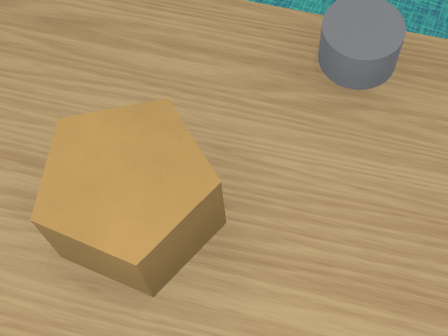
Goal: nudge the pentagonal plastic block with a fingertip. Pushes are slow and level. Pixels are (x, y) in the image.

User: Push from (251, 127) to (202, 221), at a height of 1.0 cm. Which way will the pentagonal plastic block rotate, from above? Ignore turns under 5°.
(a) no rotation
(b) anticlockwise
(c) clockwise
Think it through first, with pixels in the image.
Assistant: In the image, it goes mostly down.
The center of mass is at (132, 196). Projected to the push's height, it's at (137, 206).
The push's line passes right of the center of mass.
Pushing down, right of the center of mass, turns it clockwise.
Answer: c
